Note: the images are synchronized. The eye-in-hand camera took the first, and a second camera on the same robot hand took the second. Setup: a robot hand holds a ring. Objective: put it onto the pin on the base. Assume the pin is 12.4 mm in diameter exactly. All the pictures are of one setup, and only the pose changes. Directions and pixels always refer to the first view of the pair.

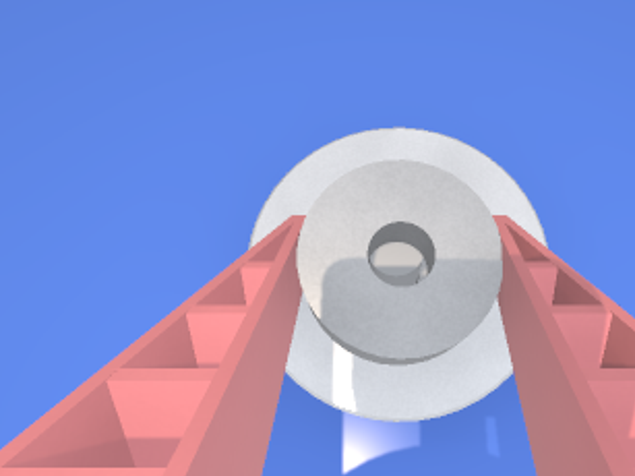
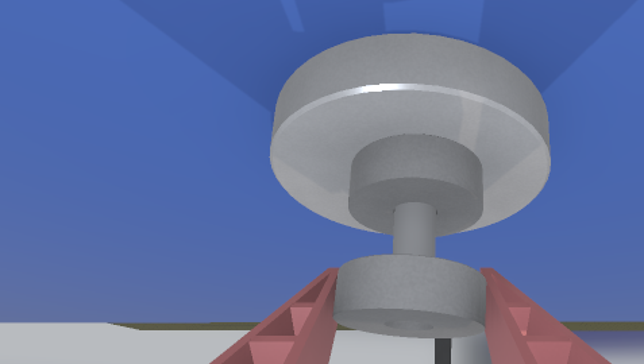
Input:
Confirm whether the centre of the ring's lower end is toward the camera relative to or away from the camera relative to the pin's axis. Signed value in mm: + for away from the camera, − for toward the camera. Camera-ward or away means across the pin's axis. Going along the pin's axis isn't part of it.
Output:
-5.3

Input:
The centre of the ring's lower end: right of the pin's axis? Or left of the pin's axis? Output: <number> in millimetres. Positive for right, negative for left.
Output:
0.8
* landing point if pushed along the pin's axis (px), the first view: (396, 272)

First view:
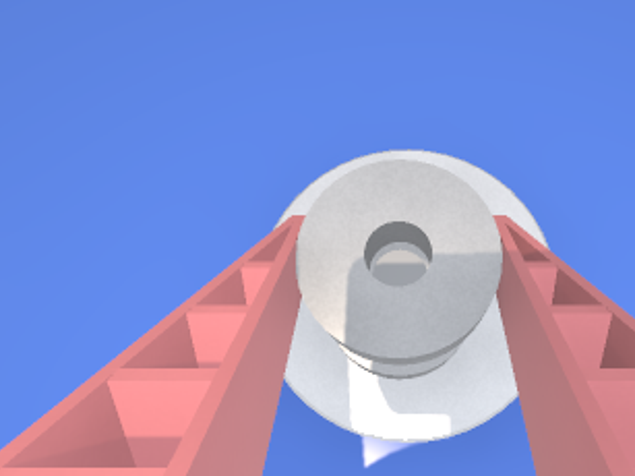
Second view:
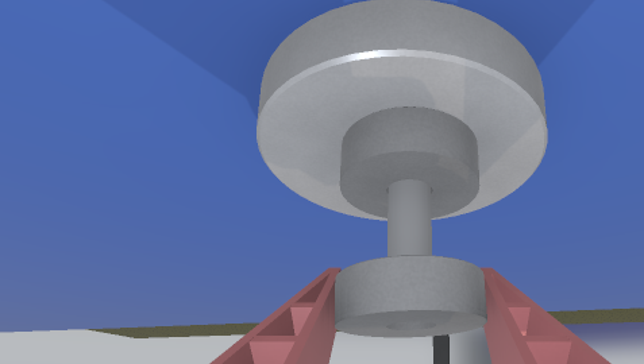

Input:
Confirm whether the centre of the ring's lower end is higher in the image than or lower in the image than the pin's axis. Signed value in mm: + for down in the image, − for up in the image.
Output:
0.1

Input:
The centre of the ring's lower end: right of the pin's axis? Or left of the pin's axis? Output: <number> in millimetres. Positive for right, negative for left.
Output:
0.0
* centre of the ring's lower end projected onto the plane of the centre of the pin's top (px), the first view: (400, 276)
